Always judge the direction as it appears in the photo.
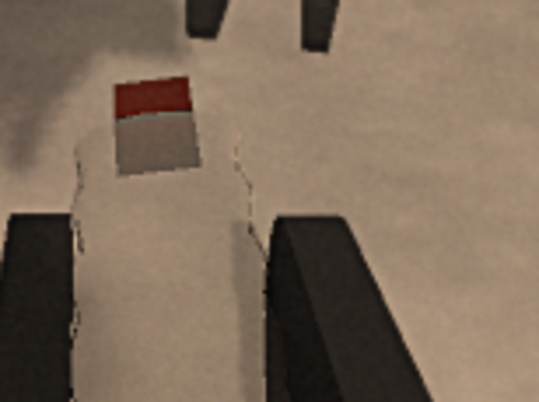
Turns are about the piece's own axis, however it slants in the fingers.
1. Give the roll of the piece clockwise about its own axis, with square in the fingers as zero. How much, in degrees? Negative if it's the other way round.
-8
